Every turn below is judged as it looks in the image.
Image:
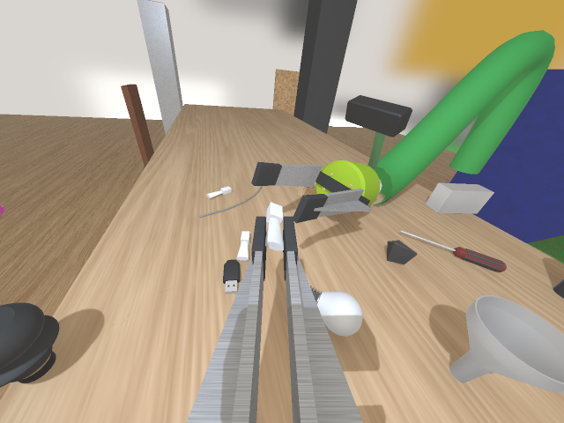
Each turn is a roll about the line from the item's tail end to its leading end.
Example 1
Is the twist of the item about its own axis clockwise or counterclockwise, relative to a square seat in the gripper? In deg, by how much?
Clockwise, 24.8 degrees
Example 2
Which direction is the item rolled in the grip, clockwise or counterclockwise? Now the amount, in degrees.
Clockwise, 24.8 degrees
